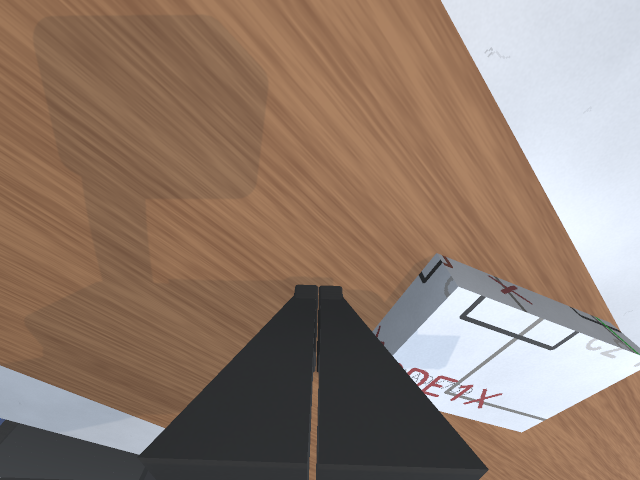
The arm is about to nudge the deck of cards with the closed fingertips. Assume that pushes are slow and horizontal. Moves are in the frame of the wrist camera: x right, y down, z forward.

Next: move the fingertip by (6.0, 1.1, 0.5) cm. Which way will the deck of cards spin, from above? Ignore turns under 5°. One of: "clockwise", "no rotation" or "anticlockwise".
clockwise
